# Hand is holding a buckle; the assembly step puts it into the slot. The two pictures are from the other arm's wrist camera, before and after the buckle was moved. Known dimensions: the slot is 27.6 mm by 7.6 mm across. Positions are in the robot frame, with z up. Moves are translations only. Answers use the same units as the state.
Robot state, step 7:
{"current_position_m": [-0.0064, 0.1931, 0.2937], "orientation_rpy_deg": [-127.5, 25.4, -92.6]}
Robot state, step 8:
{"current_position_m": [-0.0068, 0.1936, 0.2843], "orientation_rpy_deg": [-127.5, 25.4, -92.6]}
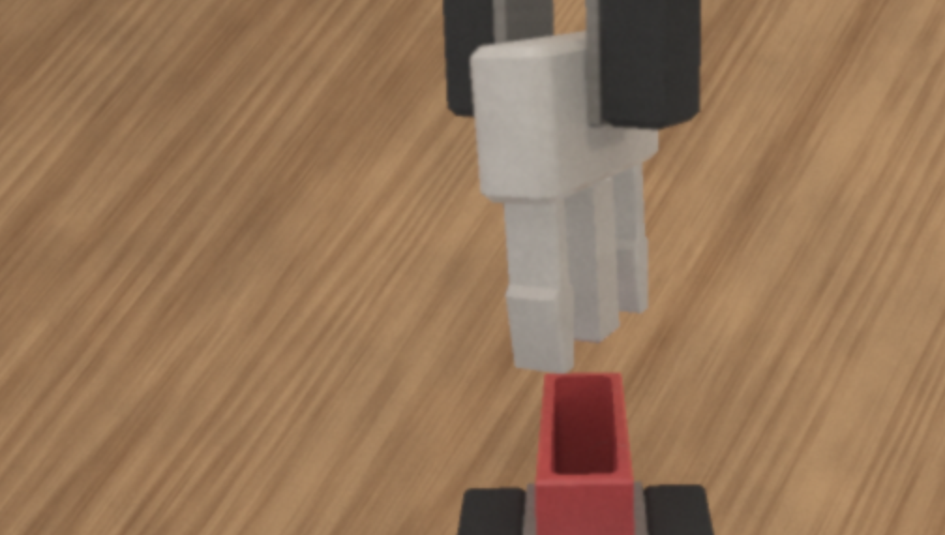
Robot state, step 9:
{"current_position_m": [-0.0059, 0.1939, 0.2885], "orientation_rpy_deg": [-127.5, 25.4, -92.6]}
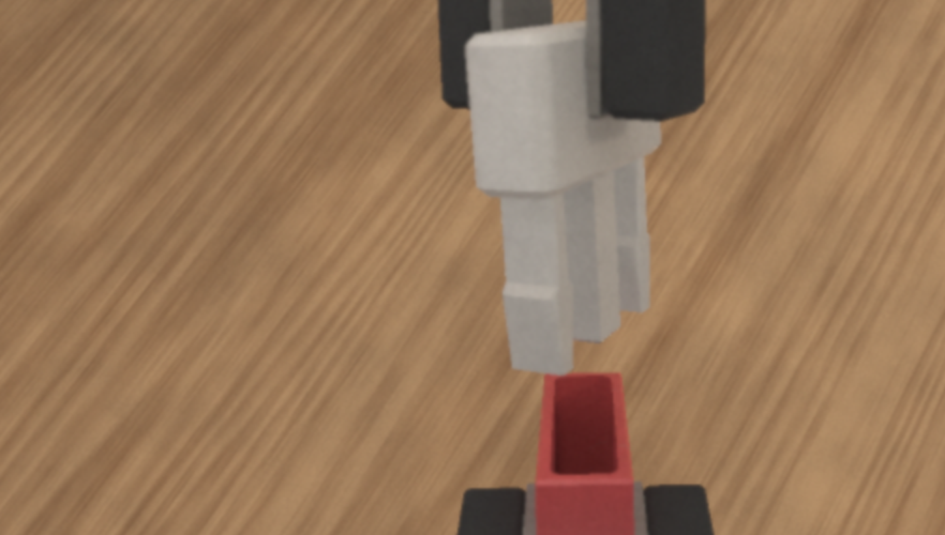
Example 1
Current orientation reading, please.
[-127.5, 25.4, -92.6]
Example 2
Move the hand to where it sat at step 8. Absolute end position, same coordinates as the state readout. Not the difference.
[-0.0068, 0.1936, 0.2843]
